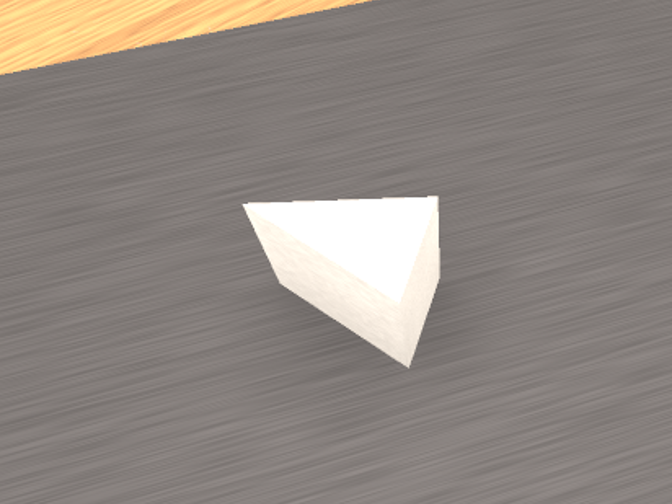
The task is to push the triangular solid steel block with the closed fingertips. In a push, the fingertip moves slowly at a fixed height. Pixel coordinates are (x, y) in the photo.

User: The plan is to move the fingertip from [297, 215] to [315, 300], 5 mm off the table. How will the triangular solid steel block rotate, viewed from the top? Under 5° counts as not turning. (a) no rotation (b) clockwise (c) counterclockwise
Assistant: c
